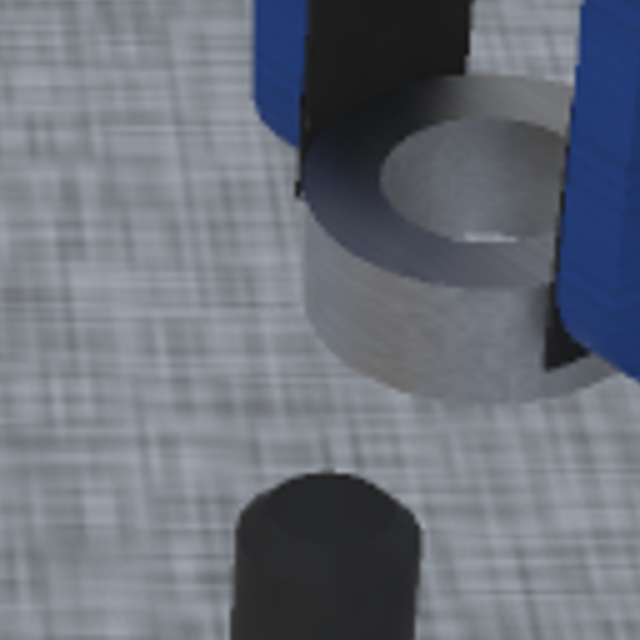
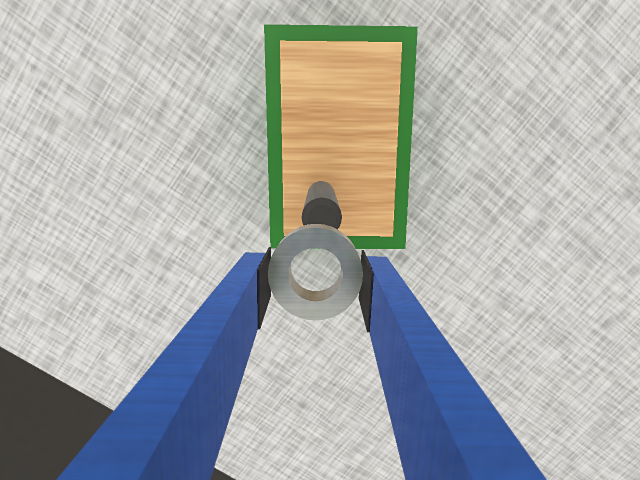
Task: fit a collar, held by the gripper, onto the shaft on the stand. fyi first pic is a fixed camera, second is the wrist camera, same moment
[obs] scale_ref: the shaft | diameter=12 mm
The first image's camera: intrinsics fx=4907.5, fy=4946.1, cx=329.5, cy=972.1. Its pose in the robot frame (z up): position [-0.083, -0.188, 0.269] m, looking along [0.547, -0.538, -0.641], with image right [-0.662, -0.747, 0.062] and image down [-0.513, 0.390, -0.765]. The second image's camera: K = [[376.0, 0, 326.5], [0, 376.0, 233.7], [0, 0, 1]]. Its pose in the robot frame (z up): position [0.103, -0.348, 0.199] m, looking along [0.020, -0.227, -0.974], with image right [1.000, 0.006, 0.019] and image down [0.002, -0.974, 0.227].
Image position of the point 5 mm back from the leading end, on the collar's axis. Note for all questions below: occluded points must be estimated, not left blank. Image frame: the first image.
[487, 230]

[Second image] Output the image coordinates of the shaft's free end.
[321, 218]

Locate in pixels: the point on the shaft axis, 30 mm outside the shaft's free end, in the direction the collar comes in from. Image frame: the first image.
[362, 92]

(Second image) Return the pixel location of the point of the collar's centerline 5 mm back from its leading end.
[315, 271]

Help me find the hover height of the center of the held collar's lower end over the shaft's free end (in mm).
12.6

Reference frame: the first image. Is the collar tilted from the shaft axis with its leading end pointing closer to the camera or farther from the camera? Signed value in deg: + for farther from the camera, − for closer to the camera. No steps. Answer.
4

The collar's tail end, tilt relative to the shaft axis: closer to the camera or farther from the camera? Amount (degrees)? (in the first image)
4° closer

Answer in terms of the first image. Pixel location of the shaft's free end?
[331, 508]

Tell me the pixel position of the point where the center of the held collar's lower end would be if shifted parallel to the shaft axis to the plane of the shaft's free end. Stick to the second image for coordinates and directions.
[316, 253]

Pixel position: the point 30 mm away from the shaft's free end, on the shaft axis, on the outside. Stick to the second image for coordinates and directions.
[322, 244]

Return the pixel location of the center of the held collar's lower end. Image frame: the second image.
[316, 266]

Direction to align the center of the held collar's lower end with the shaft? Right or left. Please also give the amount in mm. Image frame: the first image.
8.6 mm left

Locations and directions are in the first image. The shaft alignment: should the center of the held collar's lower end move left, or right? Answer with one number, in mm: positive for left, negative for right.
8.6

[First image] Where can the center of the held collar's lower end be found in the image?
[485, 296]

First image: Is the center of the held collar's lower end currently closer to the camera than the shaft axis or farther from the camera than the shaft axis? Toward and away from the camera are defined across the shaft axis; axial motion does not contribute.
Farther

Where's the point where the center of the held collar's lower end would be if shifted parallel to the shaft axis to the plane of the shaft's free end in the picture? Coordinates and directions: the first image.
[469, 463]
